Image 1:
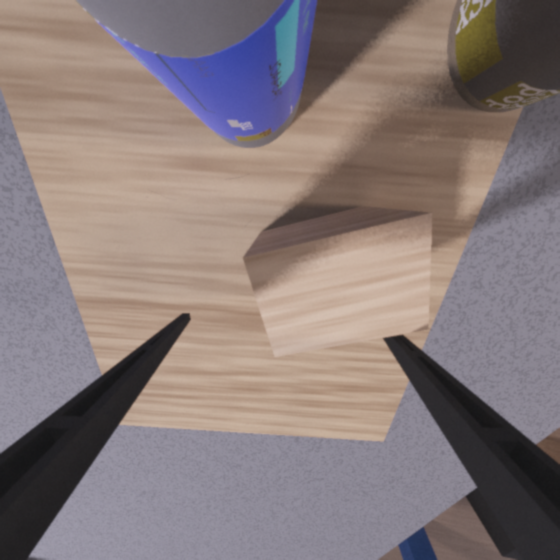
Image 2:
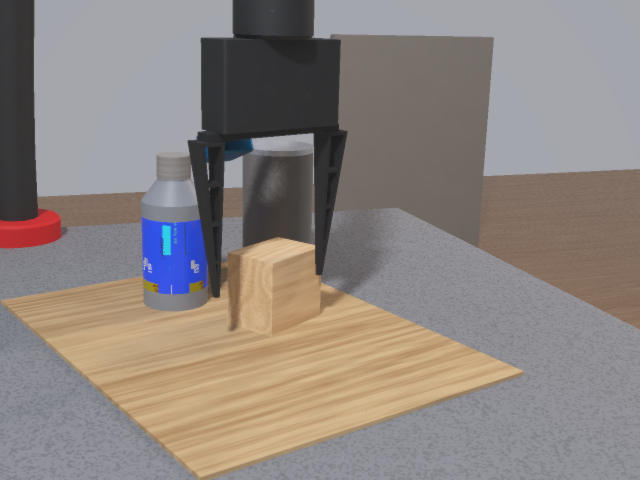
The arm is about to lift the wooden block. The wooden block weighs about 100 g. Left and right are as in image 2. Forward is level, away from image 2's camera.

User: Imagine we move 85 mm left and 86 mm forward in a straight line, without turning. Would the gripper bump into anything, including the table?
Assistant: Yes
